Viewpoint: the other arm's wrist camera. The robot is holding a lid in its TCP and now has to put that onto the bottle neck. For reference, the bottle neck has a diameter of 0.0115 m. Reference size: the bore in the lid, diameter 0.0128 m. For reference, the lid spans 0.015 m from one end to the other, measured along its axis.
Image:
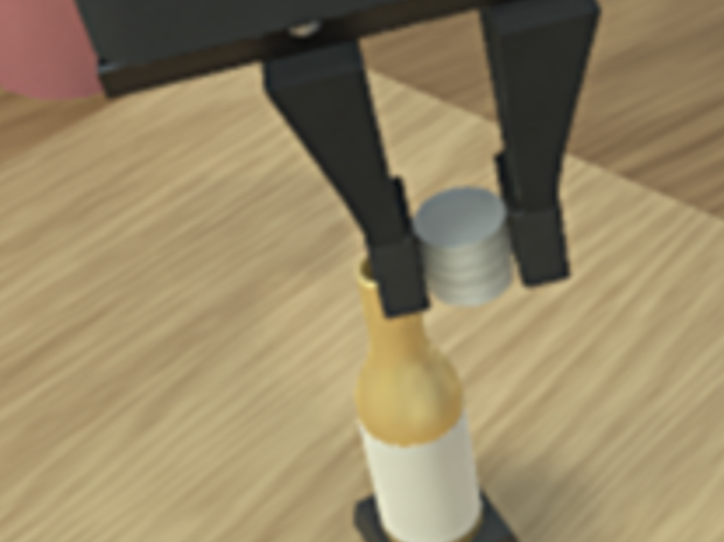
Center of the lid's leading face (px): (470, 276)
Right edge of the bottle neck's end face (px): (413, 261)
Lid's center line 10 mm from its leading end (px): (462, 236)
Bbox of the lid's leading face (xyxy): [426, 246, 515, 307]
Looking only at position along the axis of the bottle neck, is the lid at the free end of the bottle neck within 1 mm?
No
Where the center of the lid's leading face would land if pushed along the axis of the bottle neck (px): (474, 304)
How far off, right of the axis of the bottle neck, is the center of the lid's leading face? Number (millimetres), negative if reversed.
16
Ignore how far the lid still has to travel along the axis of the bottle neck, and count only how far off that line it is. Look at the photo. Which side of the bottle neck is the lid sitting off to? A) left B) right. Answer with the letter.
B
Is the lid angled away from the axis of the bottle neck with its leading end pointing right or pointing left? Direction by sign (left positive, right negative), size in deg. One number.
-3
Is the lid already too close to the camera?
Yes
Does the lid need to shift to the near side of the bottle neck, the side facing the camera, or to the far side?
far
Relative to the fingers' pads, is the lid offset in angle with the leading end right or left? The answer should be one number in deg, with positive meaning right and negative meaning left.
0
